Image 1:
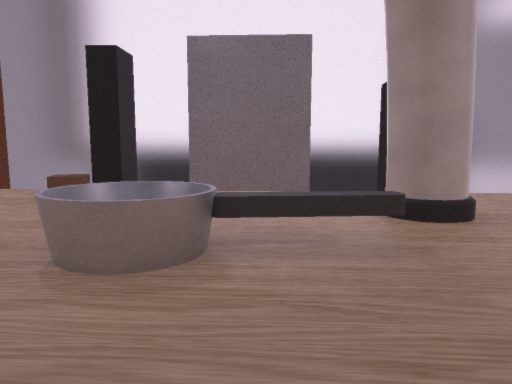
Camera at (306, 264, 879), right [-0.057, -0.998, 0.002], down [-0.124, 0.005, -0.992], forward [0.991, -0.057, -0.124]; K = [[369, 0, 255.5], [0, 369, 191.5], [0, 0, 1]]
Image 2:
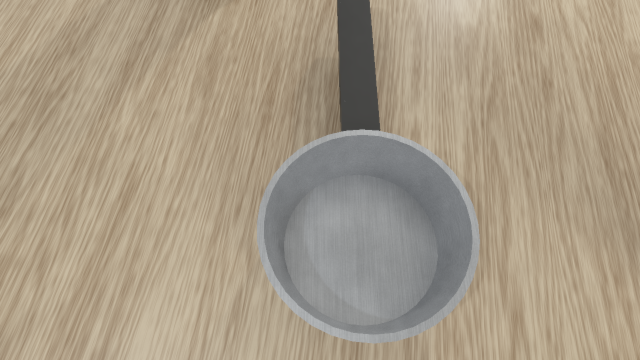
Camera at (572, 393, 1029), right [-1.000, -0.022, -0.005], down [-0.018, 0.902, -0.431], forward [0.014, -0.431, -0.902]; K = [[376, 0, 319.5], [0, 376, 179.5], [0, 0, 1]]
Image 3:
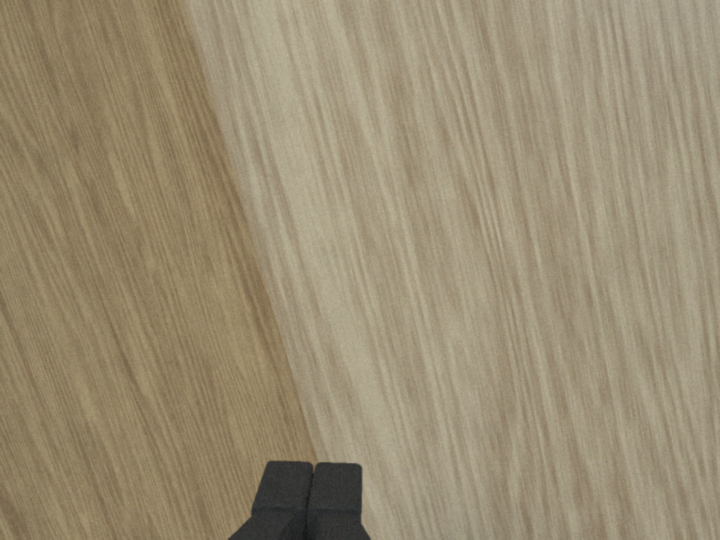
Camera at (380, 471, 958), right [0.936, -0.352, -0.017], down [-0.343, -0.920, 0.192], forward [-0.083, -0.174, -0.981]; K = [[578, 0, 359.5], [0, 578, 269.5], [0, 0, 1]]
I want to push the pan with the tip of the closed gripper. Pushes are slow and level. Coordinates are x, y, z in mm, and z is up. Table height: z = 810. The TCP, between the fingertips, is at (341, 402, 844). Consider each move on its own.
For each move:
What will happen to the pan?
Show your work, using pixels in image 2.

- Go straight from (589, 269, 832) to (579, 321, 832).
Center of mass: (361, 215)
Path: (297, 135) to (312, 214)
Looking along the push, its line passes 28 mm right of the center of mass.
Pushing on the right turns it counterclockwise.
Answer: It slides, and turns counterclockwise by about 35° (seen from above).

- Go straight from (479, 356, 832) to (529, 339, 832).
Center of mass: (361, 215)
Path: (505, 283) to (404, 248)
Looking along the push, its line passes 12 mm left of the center of mass.
Pushing on the left turns it clockwise.
Answer: It slides, and turns clockwise by about 5° (seen from above).
